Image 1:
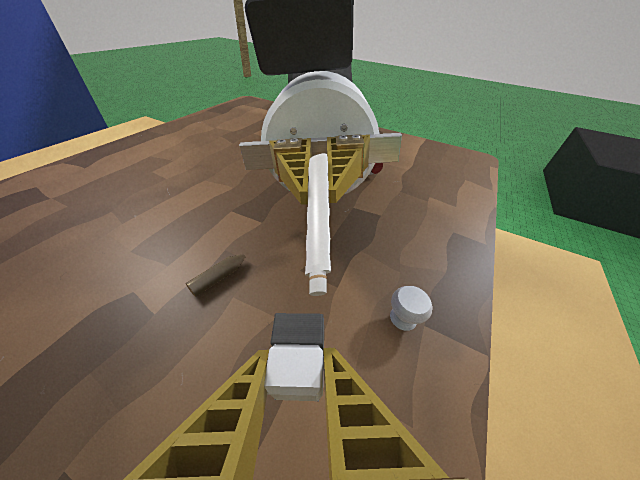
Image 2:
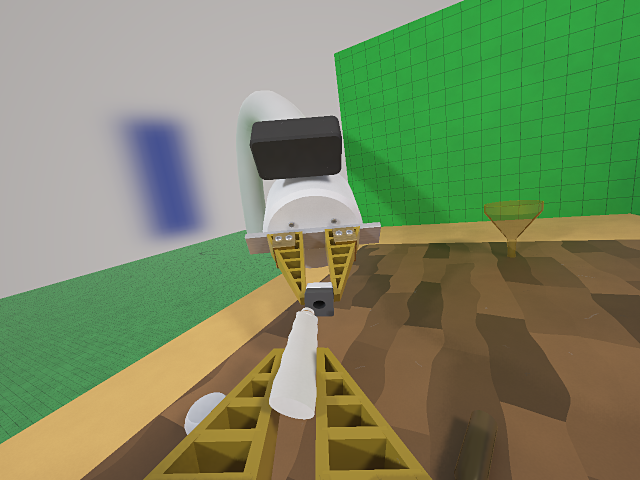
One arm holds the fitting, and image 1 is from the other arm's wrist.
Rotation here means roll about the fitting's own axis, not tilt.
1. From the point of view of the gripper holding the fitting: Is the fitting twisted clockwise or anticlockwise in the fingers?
Clockwise
